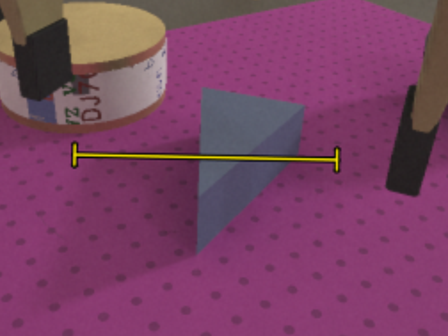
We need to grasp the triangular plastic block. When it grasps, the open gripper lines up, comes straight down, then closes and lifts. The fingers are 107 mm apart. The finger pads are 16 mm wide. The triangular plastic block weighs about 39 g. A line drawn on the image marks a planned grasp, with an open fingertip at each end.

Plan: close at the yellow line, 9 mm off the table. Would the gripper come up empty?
No.
